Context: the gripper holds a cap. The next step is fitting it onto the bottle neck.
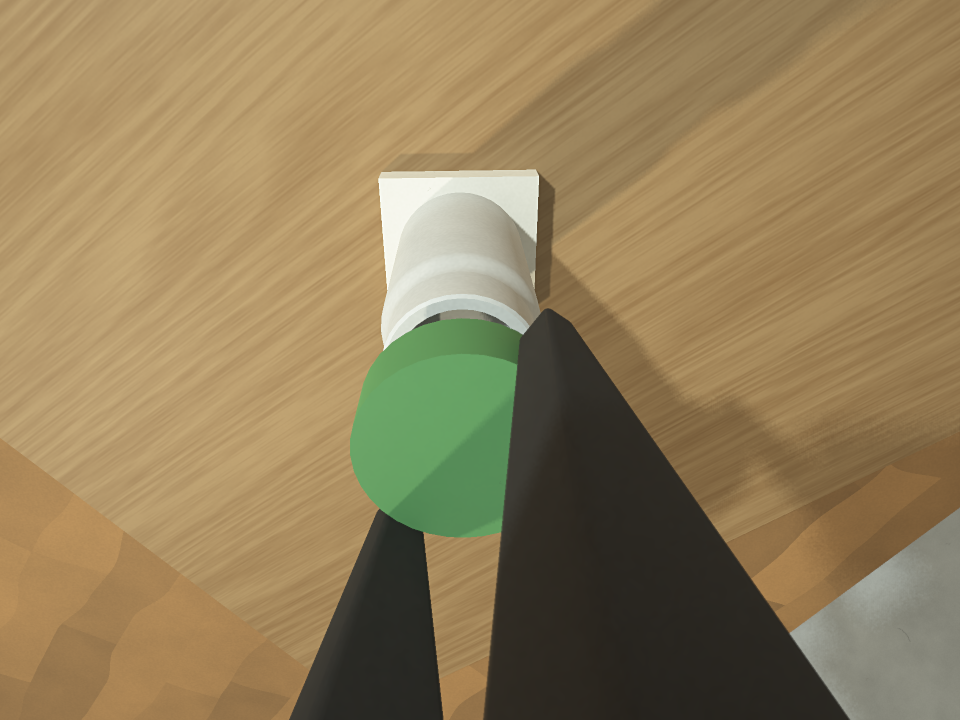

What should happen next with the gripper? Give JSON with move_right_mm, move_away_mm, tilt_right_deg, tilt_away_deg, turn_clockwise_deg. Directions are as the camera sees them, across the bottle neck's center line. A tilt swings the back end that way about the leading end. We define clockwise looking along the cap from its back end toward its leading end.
{"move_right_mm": 0.0, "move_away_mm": 0.1, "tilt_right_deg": 0, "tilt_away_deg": 0, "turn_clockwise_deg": 0}
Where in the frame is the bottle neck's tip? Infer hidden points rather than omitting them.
(462, 369)
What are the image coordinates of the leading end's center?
(463, 410)
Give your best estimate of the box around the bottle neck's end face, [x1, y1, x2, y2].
[384, 299, 539, 432]
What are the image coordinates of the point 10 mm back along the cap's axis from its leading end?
(463, 448)
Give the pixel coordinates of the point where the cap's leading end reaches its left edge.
(360, 412)
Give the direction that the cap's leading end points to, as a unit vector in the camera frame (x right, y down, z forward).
[-0.02, -0.48, 0.87]
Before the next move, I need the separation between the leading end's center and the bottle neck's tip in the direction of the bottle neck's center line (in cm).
1.31 cm
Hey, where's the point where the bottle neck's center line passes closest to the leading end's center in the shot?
(462, 410)
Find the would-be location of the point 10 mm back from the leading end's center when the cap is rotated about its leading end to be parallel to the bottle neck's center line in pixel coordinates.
(463, 448)
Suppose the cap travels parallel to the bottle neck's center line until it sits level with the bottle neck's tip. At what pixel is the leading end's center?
(462, 369)
